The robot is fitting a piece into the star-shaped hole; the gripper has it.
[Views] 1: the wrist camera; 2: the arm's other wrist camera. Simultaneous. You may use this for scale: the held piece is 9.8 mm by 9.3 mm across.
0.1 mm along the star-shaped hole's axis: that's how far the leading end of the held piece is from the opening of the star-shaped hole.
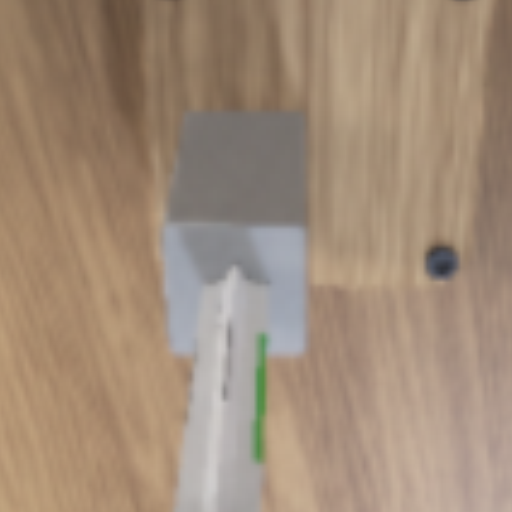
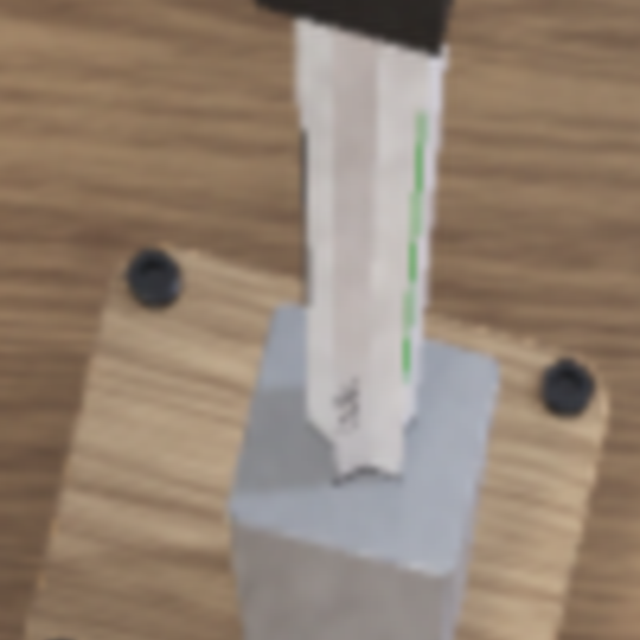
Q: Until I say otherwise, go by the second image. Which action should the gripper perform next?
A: It's lined up and straight, so slide it straight in.
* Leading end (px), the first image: (236, 293)
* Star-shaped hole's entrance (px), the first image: (236, 292)
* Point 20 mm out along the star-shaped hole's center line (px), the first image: (230, 360)
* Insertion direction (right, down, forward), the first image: [-0.01, -0.60, 0.80]
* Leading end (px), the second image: (363, 436)
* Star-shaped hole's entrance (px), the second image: (364, 437)
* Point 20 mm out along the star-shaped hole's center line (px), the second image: (367, 305)
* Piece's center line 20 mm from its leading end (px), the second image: (367, 304)
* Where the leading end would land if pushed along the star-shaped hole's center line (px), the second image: (363, 436)
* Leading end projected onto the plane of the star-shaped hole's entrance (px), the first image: (236, 292)

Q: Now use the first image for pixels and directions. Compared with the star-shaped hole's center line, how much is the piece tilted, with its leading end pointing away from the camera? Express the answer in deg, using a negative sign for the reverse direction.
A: 0
